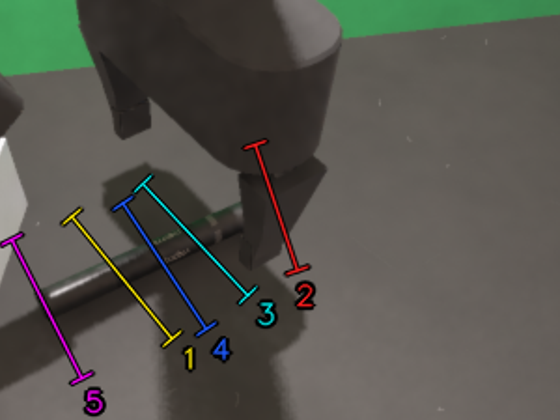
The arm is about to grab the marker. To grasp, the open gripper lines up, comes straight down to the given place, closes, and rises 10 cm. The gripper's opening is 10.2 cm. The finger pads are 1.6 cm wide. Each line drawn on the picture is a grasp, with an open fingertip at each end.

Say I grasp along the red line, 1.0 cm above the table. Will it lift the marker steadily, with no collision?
No.
